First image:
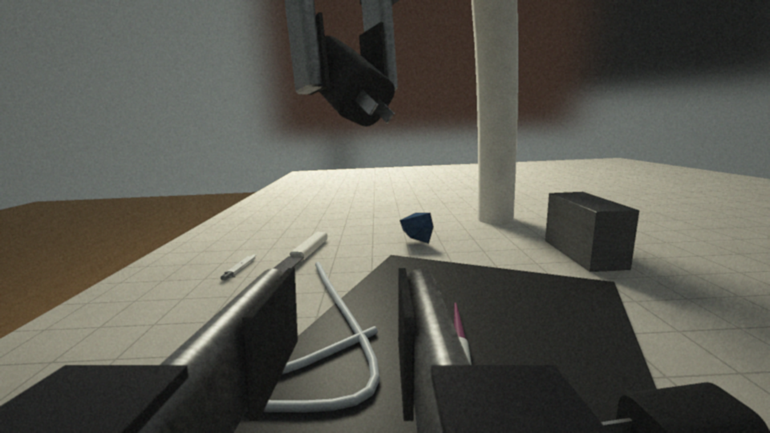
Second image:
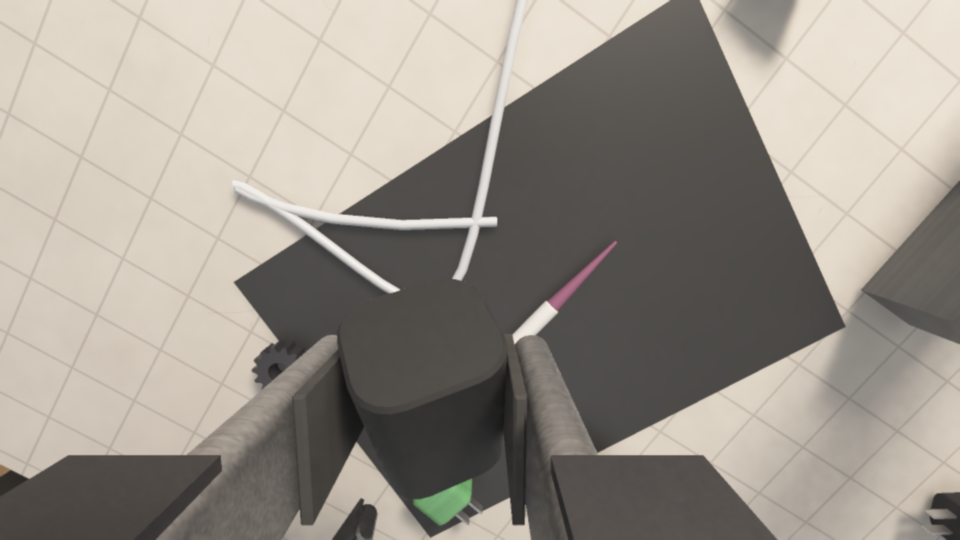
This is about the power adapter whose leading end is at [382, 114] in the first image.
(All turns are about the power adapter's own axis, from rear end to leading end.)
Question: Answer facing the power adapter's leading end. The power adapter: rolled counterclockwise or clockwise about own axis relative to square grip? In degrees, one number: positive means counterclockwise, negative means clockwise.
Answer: -23
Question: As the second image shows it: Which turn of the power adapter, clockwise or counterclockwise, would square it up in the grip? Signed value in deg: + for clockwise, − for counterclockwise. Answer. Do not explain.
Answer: +23
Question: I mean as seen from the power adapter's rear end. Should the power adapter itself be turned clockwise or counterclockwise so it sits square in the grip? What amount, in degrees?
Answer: 23° clockwise
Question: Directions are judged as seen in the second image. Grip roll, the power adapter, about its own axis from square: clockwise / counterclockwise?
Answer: Counterclockwise
